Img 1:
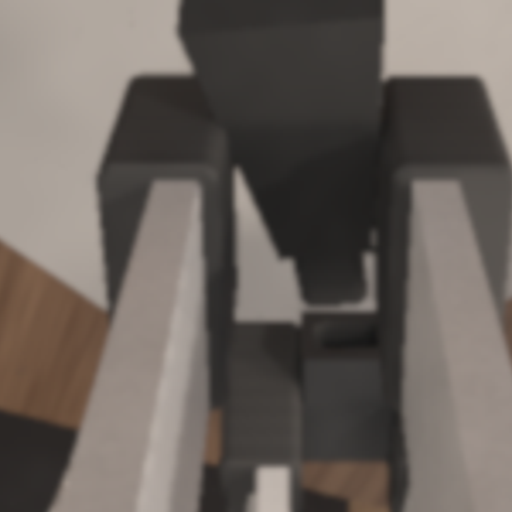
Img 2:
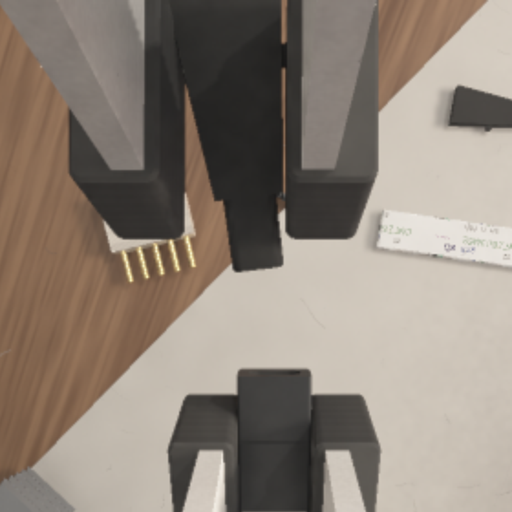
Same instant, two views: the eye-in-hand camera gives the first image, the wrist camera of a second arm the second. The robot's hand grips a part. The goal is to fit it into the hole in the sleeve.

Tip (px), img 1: [334, 294]
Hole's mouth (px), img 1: [349, 334]
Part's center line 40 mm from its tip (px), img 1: [288, 47]
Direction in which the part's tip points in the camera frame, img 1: [0.12, 0.61, 0.79]
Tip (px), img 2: [258, 268]
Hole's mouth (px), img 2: [274, 372]
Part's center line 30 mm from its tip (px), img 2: [229, 33]
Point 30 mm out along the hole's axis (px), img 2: [274, 181]
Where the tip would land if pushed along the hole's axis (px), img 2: [259, 380]
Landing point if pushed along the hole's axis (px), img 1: [332, 384]
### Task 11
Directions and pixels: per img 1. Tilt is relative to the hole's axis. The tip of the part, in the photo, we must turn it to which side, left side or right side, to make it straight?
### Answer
left
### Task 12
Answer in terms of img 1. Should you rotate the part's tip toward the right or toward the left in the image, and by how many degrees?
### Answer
Toward the left, 6°
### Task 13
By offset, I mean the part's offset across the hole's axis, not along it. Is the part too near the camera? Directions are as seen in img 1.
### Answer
Yes
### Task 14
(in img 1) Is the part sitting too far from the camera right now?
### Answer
No
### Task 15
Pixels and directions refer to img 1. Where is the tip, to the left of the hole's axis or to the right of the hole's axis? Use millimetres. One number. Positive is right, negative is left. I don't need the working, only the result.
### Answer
-1.9
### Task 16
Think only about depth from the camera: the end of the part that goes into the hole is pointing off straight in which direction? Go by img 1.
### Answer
Away from the camera
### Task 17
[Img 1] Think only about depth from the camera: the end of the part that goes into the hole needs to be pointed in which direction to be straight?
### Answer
Toward the camera
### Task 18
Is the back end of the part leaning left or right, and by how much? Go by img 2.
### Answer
Left, 7°
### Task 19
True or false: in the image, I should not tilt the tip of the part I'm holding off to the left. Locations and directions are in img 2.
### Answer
False
